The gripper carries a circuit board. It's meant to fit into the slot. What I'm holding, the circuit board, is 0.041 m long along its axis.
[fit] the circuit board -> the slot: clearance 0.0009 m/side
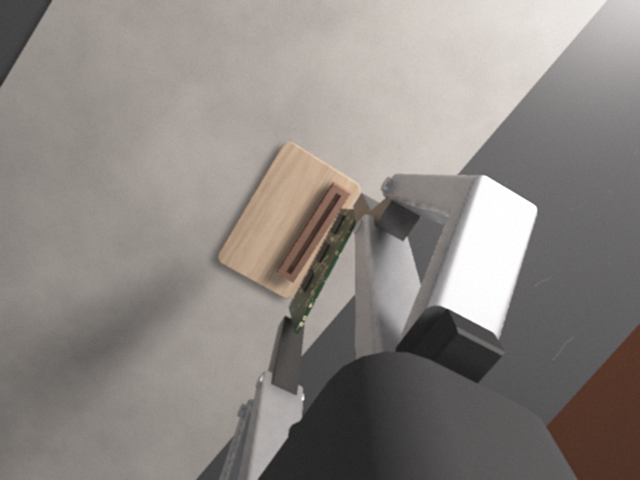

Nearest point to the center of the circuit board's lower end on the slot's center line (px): (315, 256)
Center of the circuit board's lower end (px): (315, 257)
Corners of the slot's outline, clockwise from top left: (336, 192), (341, 195), (291, 274), (285, 271)

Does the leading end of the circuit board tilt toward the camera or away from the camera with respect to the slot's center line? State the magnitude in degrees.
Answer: 10 degrees away

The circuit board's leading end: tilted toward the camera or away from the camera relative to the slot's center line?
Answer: Away
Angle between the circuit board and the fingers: 20 degrees
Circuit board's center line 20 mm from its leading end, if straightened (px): (317, 272)

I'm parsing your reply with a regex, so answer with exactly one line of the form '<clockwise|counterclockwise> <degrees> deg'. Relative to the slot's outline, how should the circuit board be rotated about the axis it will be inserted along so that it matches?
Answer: clockwise 3 deg

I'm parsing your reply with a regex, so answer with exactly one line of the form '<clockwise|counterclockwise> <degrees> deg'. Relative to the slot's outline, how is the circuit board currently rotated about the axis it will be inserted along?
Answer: counterclockwise 3 deg
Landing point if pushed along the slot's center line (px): (313, 235)
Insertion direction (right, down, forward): [-0.04, -0.25, 0.97]
